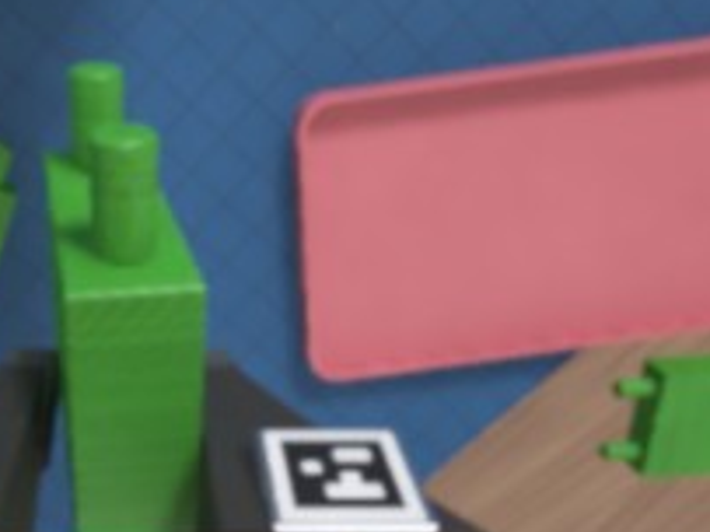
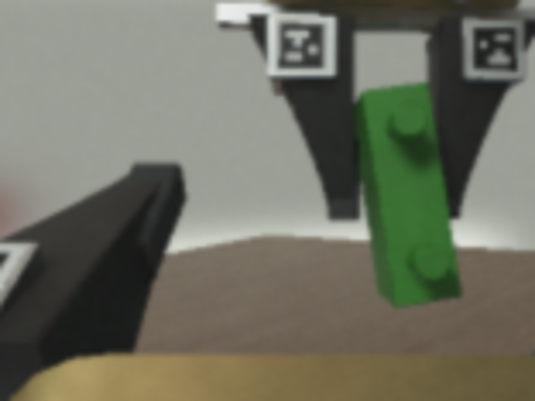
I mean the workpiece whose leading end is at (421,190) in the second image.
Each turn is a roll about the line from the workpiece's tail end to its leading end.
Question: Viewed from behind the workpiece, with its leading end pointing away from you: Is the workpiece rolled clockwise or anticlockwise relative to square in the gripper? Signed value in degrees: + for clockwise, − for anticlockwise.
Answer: +8.6
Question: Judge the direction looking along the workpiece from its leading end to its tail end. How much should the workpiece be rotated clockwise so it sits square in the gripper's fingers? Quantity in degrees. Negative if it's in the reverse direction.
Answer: +8.6
